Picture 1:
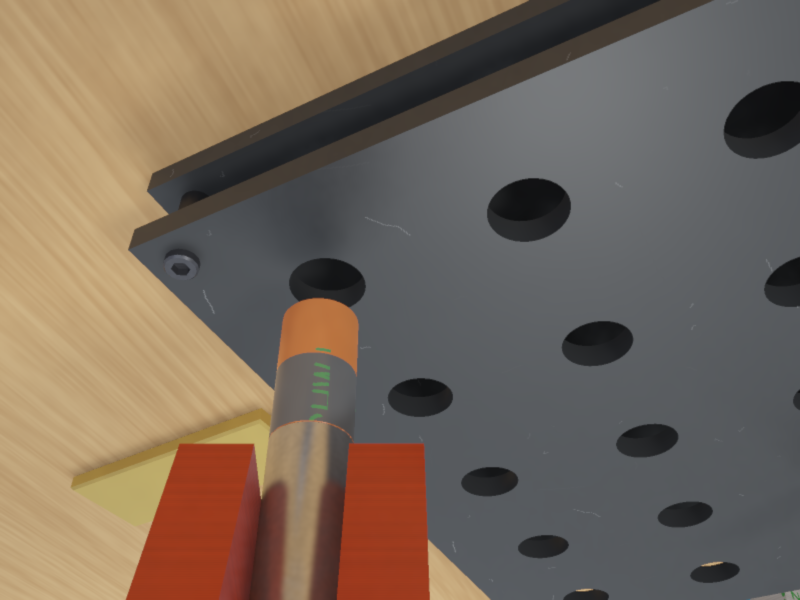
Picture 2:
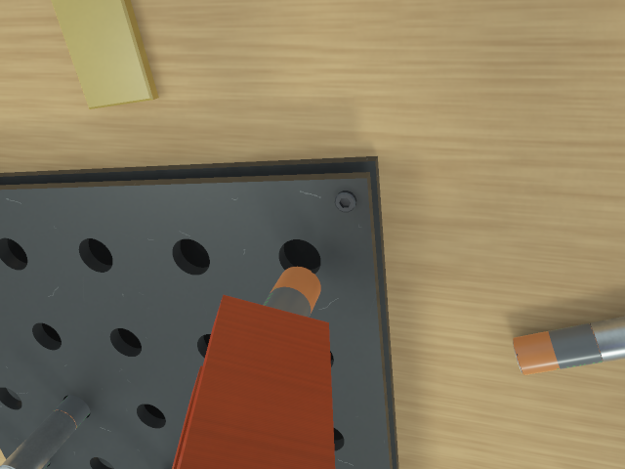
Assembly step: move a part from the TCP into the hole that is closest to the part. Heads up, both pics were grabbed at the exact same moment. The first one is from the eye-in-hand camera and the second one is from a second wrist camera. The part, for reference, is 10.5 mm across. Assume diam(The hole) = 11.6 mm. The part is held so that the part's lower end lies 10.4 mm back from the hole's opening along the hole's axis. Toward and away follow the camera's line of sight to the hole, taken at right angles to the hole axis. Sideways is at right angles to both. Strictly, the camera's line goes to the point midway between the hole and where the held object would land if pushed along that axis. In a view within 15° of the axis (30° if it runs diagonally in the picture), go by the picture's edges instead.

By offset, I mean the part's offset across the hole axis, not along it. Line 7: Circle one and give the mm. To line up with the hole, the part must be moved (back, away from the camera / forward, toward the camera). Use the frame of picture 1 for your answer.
Back, away from the camera, 3.3 mm

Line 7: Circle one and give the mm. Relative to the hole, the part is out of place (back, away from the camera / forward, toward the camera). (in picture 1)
Forward, toward the camera, 3.3 mm

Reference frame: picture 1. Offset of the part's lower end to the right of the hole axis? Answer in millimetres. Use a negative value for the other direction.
-0.6
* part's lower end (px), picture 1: [320, 322]
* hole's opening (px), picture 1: [327, 285]
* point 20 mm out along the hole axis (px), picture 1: [319, 392]
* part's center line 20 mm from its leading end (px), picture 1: [311, 444]
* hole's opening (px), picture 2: [299, 259]
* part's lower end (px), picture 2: [300, 284]
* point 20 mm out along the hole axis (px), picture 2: [275, 300]
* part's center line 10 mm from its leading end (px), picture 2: [288, 307]
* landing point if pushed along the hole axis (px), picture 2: [311, 264]
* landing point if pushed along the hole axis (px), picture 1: [324, 269]
